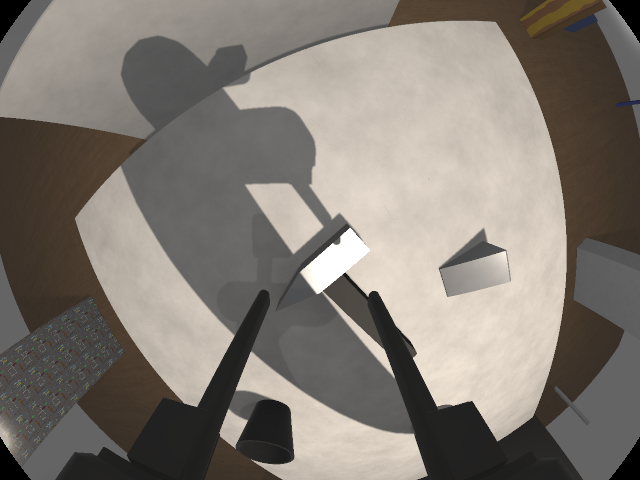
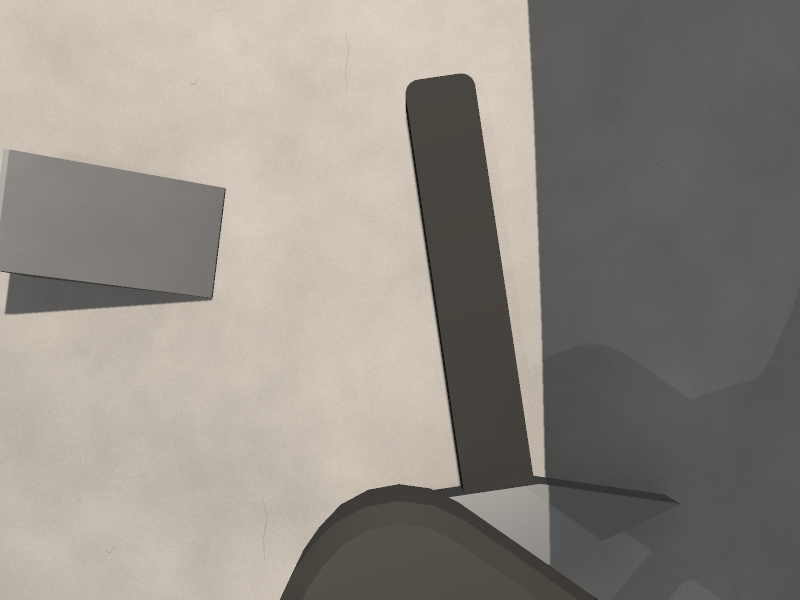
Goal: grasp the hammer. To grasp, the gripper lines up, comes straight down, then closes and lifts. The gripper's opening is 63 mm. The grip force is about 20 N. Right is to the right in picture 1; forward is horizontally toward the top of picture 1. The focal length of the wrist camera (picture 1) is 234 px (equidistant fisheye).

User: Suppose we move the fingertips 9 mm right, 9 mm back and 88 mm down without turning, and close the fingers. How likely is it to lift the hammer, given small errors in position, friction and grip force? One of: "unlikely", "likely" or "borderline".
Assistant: borderline
